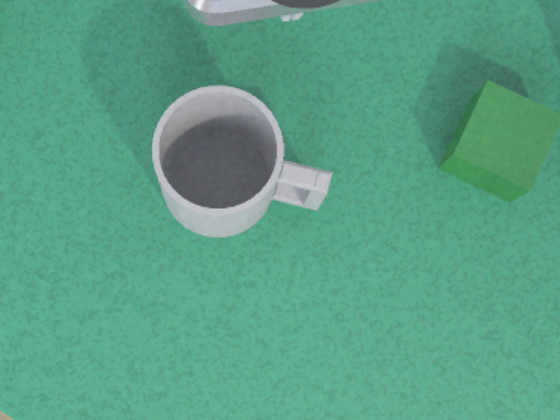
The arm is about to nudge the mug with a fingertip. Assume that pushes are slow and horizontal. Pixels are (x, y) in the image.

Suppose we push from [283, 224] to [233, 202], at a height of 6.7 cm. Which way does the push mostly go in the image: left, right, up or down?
left

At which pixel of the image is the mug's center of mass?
[228, 171]

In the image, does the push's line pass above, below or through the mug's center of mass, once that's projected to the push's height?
Below it

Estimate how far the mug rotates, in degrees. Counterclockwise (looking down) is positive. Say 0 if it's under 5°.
-25
